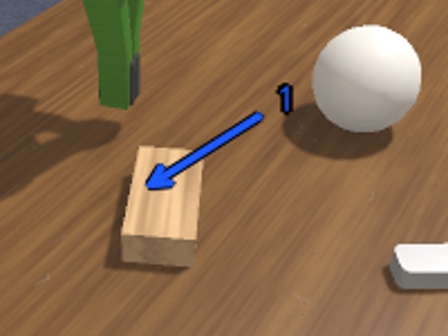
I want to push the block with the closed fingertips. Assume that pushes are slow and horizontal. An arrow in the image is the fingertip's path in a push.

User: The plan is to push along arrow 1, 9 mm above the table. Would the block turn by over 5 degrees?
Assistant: Yes.

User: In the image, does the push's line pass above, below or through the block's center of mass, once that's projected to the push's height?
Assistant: Above it

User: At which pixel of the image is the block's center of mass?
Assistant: (164, 203)

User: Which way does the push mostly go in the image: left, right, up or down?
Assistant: left

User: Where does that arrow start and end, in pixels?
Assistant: From (258, 116) to (150, 184)
